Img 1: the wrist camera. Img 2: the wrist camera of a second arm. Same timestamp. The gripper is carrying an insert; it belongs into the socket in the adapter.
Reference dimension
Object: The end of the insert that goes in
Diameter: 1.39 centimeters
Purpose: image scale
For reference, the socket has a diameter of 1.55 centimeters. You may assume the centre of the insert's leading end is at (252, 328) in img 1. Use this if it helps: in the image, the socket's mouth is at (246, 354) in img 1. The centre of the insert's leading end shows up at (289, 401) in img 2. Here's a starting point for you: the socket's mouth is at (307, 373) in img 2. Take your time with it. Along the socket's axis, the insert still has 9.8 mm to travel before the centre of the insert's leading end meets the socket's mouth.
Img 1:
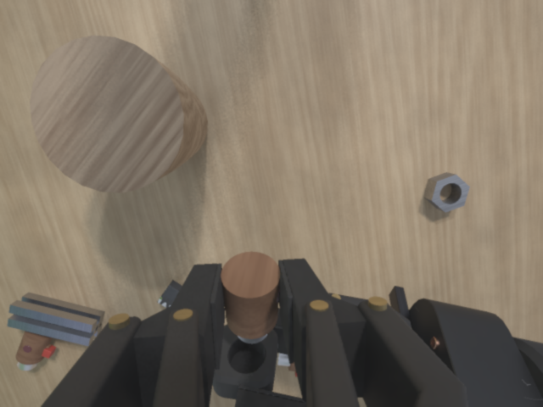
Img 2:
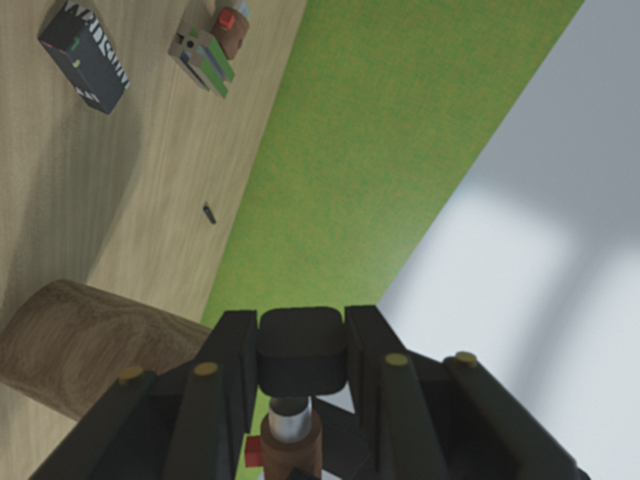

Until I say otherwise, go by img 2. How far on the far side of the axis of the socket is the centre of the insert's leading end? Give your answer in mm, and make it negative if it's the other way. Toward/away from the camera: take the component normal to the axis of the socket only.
-1.4
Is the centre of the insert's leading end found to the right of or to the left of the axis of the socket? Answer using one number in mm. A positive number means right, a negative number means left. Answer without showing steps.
-6.1
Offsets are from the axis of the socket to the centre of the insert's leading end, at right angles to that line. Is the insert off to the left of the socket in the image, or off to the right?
It's off to the left.
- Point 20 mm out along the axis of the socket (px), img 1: (244, 327)
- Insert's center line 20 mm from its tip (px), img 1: (251, 299)
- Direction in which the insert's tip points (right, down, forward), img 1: [-0.02, 0.79, 0.61]
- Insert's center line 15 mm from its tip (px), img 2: (291, 436)
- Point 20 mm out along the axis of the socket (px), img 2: (308, 420)
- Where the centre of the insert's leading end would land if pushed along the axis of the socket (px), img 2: (288, 377)
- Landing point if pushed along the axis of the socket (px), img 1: (252, 340)
